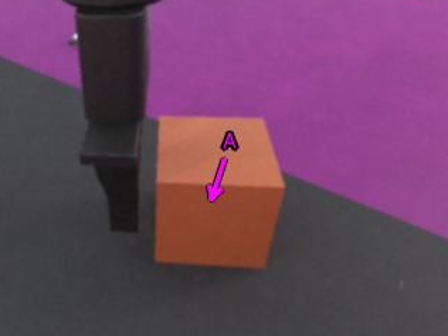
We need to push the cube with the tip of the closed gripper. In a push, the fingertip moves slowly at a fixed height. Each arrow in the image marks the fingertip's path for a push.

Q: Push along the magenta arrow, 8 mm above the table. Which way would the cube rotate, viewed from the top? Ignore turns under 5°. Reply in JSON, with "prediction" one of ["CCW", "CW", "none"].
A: {"prediction": "none"}
